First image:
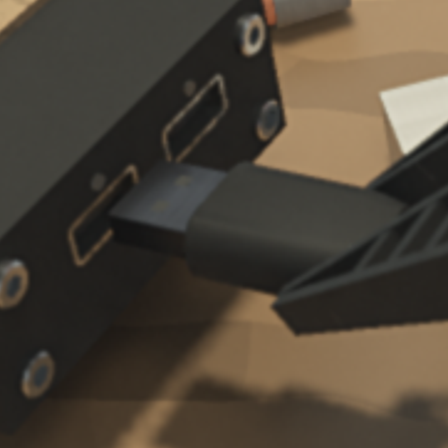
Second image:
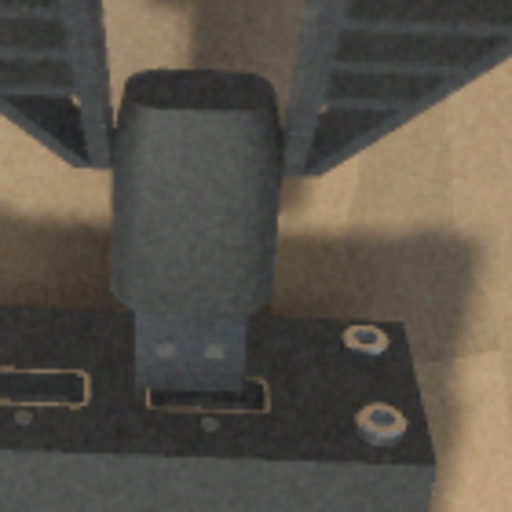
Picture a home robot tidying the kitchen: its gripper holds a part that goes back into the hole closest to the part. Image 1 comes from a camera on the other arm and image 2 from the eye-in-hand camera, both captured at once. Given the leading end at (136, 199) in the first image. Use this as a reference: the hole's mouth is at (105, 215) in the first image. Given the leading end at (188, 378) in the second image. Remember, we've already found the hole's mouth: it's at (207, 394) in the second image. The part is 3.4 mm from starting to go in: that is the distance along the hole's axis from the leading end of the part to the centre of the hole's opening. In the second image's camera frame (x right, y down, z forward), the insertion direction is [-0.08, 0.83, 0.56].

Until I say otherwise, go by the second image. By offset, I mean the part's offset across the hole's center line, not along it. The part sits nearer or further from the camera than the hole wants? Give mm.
Nearer, 1.8 mm.
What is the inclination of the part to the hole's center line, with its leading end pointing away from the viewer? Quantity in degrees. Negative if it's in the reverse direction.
1
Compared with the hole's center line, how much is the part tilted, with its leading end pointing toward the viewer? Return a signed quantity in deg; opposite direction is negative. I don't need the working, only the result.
-1
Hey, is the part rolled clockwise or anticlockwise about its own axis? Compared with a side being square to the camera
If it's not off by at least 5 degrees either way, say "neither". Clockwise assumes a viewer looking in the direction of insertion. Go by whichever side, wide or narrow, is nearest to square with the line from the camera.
neither
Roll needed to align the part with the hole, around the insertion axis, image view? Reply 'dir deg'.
ccw 3
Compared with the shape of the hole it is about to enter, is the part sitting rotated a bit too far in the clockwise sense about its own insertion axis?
Yes
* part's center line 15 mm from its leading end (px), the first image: (239, 223)
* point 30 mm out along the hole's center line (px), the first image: (310, 274)
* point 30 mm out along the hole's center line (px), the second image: (231, 161)
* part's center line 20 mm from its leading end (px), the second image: (194, 226)
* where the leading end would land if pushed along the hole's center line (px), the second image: (186, 402)
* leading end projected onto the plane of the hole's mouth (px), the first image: (114, 193)
